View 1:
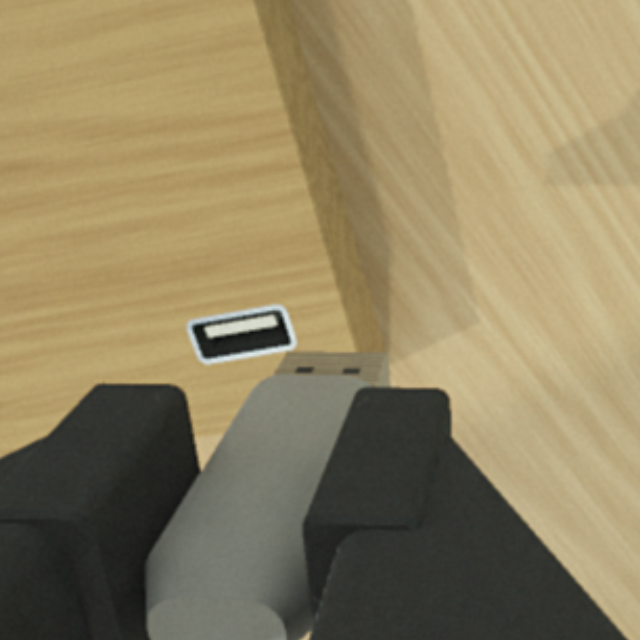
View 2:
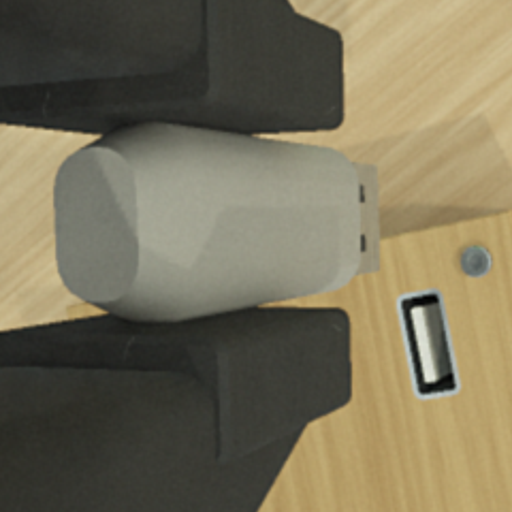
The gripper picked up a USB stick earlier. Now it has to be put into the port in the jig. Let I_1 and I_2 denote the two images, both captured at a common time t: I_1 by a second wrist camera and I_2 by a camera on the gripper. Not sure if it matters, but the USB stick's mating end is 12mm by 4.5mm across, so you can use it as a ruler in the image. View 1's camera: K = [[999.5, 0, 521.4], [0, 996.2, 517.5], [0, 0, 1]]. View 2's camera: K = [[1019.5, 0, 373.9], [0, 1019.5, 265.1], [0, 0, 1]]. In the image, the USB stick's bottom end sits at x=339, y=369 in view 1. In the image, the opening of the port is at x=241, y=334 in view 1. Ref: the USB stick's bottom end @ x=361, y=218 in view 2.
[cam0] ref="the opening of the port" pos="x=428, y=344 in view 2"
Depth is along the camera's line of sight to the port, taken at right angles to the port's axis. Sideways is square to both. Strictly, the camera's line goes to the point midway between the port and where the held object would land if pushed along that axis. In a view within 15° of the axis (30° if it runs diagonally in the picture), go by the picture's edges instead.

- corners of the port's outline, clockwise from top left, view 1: x=189, y=324, x=281, y=308, x=293, y=344, x=203, y=360
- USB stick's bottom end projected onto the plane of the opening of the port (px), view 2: x=406, y=219
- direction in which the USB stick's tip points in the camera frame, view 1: [0.03, -0.52, 0.85]
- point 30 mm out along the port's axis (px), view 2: x=342, y=377
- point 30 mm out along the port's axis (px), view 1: x=172, y=438
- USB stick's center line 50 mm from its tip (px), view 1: x=217, y=632
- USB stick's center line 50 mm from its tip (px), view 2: x=96, y=225
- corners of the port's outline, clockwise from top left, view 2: x=399, y=299, x=437, y=291, x=457, y=389, x=418, y=395
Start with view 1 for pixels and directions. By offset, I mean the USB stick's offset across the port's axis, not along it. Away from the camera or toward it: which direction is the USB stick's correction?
Away from the camera.
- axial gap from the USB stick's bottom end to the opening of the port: 17 mm
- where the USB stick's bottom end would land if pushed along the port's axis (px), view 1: x=360, y=317
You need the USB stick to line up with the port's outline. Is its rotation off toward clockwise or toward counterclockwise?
It's off toward clockwise.
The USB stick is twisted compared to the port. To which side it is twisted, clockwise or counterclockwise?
Clockwise
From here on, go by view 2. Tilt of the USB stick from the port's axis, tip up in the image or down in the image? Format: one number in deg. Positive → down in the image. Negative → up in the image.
-0.7
